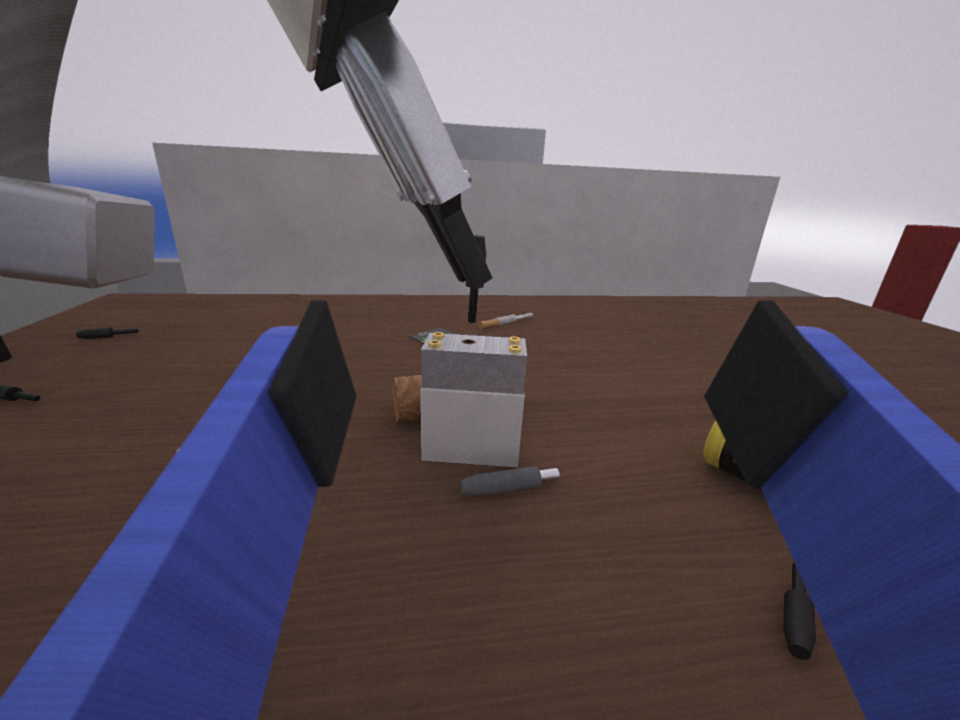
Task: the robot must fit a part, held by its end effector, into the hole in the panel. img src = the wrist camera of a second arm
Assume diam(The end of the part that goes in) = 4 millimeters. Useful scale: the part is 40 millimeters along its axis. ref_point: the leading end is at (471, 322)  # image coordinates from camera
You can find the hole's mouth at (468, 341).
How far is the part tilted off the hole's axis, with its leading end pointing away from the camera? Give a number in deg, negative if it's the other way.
2

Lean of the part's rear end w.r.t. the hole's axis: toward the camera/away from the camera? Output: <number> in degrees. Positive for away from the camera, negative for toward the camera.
-2

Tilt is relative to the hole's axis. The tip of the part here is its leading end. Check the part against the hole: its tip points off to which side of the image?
Left

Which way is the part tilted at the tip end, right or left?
Left

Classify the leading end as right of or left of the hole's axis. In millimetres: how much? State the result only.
right, 1 mm

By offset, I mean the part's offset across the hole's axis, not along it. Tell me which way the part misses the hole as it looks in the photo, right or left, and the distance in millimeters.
Right, 1 millimeter
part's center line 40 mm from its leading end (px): (478, 236)
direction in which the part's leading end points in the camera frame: [-0.08, 0.90, 0.42]
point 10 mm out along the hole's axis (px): (469, 322)
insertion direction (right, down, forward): [-0.04, 0.92, 0.39]
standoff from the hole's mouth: 10 mm
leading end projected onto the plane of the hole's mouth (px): (470, 342)
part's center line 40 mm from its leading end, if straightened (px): (474, 236)
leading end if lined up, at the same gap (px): (469, 321)
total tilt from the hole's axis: 3°
